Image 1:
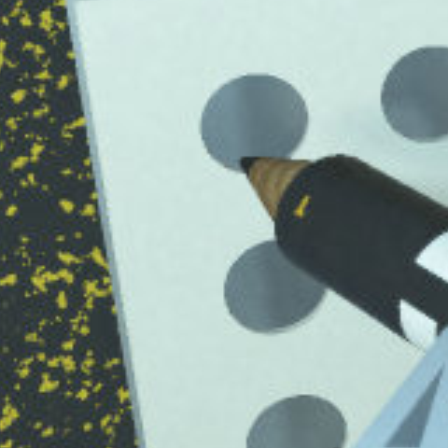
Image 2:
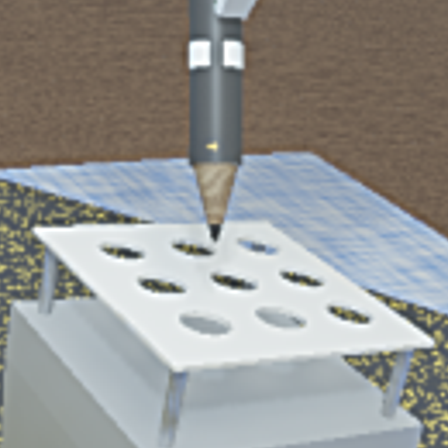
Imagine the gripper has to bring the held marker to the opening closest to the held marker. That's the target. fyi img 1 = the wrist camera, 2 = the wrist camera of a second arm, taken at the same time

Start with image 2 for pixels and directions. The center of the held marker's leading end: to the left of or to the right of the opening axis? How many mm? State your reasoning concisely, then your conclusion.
Leading end at (215, 242), opening at (205, 322)
Gap along the axis ≈ 25.8 mm
Pushed straight in, it lands at (197, 328)
Its miss has a component of 6.7 px to the left
Scale that way ≈ 3.56 px/mm
Offset = 6.7 / 3.56 = 1.9 mm
Answer: left, 1.9 mm

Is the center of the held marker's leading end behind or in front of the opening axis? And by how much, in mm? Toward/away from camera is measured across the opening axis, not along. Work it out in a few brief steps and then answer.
Image 2: leading end at (215, 242), opening at (205, 322)
Image 1: leading end at (244, 161), opening at (255, 124)
Let g be the gap along the axis, d the offset away from image 2's camera, and s the offset to the right in image 2
s ≈ -1.9 mm
In image 2 it looks 21.7 mm out along the axis: 0.91 g + 0.4 d = 21.7
In image 1 it looks -2.4 mm across the axis (right is positive): 0.75 d - 0.66 s = -2.4
Solving: g = 26.0 mm, d = -4.9 mm
Answer: in front, 4.9 mm

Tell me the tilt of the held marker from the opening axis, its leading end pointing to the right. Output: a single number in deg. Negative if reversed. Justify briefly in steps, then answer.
Leading end at (215, 242)
50 mm back along its center line: (215, 59)
If it were straight, that would be at (249, 63)
The difference has a component of 35.7 px to the left
At about 3.79 px/mm, that's 35.7 / 3.79 = 9.4 mm
Its rear end leans asin(9.4 / 50) = 11° that way, so its leading end points to the right
Answer: 11

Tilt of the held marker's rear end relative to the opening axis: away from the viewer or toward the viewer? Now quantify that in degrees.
away, 21 degrees

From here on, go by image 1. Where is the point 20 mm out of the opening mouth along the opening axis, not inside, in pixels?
(267, 172)

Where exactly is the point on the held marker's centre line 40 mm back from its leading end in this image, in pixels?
(418, 266)

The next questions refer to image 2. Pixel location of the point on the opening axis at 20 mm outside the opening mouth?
(219, 257)

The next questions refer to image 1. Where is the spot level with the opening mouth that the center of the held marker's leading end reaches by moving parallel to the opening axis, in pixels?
(231, 99)

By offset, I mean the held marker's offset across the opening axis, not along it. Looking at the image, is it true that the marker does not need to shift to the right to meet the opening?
No
